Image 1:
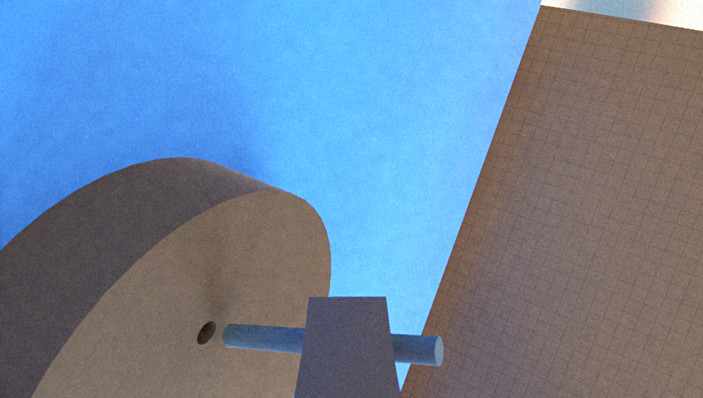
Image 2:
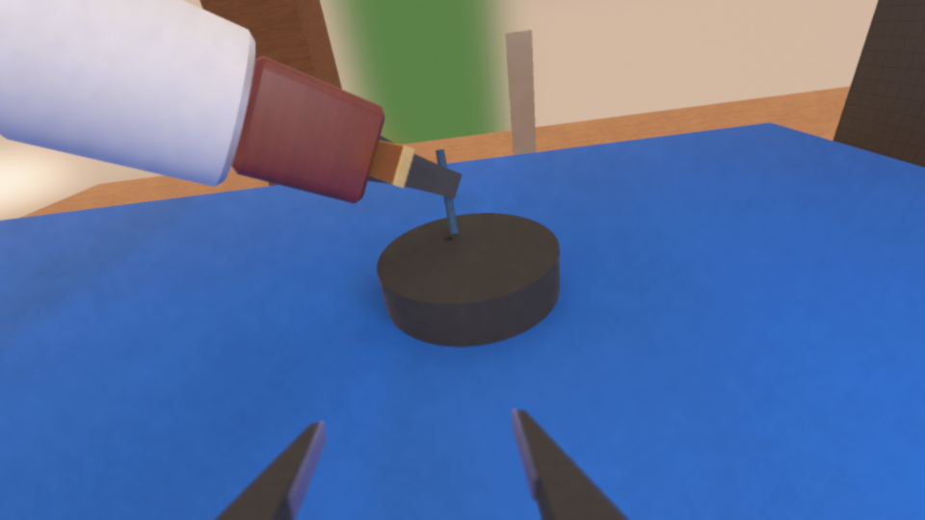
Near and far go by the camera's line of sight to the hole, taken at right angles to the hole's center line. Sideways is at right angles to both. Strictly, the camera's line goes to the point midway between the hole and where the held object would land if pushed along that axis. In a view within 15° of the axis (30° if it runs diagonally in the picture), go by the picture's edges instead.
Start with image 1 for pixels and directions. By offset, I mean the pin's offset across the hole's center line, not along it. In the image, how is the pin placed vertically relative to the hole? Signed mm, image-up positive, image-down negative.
+2 mm
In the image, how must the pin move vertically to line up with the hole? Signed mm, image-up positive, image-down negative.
-2 mm
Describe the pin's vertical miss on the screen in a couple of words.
Too far up
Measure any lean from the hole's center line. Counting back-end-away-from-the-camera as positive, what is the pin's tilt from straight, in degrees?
-14 degrees
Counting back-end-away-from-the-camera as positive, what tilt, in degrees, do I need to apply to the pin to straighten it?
14 degrees
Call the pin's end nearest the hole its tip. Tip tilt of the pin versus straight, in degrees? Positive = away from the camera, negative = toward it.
+14°
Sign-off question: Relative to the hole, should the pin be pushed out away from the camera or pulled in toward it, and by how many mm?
In toward the camera, 5 mm
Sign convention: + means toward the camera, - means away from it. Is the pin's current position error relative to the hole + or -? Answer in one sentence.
The error is -.
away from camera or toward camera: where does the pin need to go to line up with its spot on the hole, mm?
toward camera, 5 mm
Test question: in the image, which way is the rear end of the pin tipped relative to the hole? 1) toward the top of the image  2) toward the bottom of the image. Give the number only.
1
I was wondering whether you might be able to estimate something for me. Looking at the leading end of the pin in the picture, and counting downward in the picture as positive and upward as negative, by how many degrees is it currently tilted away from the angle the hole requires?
+19°
